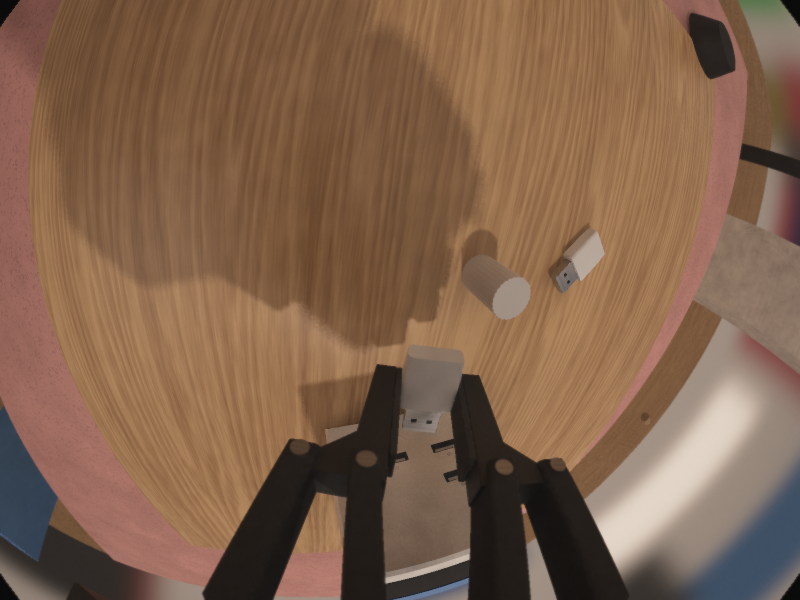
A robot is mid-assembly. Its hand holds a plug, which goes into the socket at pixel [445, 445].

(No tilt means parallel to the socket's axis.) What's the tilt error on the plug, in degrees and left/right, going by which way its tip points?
9° left
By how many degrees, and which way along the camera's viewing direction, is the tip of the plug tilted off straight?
4° toward the camera
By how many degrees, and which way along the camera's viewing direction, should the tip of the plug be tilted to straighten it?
4° away from the camera
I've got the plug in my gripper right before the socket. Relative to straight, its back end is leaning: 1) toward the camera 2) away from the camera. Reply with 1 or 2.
2
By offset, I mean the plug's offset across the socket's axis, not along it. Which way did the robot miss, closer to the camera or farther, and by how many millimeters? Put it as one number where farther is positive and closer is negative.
-13 mm
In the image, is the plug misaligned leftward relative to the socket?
Yes
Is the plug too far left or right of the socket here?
left
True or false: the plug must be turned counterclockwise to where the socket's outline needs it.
True
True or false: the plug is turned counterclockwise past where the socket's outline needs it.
False
